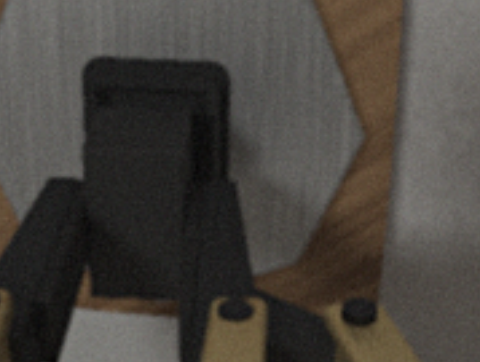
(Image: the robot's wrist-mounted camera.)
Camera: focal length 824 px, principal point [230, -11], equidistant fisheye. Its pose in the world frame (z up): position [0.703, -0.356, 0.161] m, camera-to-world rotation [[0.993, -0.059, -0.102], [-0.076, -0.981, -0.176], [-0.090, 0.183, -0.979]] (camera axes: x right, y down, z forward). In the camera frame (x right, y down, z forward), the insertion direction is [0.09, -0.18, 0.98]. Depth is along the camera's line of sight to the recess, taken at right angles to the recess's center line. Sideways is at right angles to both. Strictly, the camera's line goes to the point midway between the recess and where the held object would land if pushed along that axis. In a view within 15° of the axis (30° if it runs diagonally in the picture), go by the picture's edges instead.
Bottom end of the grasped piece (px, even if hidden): [146, 177]
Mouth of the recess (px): [151, 168]
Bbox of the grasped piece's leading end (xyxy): [104, 109, 187, 241]
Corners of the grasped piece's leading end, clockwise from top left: [104, 109], [187, 111], [187, 241], [109, 239]
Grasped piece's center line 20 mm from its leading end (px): [136, 227]
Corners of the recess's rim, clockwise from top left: [102, 92], [198, 97], [198, 240], [108, 233]
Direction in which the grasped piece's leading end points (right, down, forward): [-0.01, -0.19, 0.98]
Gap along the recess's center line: 0.43 cm
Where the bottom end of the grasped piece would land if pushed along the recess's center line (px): [151, 168]
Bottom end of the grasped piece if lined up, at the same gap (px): [146, 177]
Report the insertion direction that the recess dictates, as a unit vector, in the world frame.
[0.00, 0.00, -1.00]
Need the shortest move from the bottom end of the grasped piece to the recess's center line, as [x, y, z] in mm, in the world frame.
[0.0, 0.0, 0.0]
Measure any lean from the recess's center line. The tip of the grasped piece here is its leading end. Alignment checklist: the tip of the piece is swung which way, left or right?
left
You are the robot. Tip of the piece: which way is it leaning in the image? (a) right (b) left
b
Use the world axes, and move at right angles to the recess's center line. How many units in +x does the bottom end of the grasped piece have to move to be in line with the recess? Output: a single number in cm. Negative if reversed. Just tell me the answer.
0.00
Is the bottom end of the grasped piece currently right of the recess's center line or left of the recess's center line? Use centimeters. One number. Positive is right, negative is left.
0.00
